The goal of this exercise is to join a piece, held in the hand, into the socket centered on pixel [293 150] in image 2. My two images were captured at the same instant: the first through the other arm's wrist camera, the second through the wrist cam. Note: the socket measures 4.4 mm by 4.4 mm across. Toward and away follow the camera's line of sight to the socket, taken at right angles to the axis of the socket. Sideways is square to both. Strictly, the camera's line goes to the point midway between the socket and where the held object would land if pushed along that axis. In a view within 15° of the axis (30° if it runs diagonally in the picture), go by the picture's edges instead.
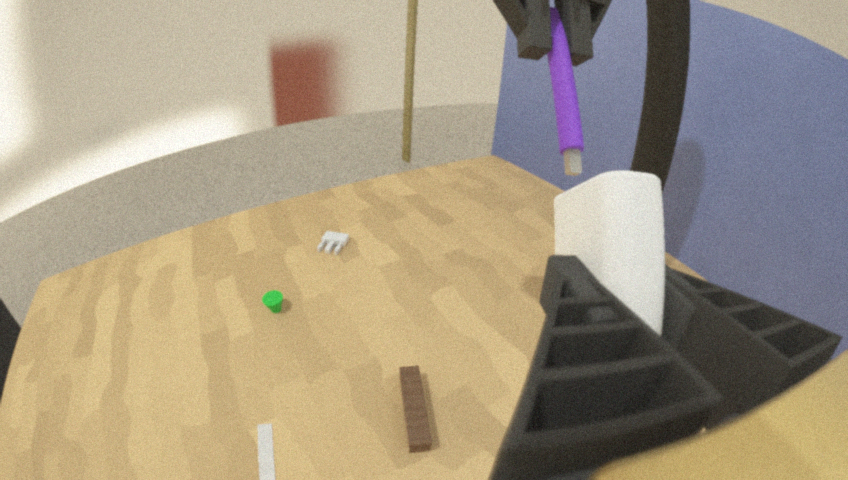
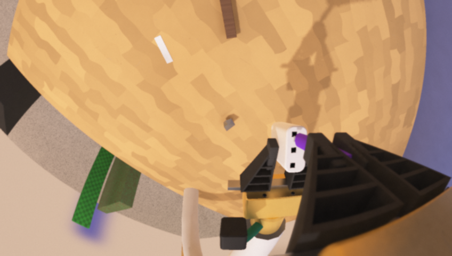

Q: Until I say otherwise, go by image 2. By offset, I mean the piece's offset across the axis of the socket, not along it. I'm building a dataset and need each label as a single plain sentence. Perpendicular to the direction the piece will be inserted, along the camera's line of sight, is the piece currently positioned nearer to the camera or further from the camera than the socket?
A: It is positioned nearer to the camera.

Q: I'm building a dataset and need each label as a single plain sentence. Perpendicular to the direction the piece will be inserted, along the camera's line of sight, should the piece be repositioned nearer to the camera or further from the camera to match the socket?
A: It should be repositioned further from the camera.

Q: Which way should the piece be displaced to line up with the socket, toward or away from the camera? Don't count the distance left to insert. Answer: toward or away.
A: away

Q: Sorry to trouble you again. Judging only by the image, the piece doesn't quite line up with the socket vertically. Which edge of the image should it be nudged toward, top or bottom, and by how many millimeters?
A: Bottom, 9 mm

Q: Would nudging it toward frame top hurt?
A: Yes
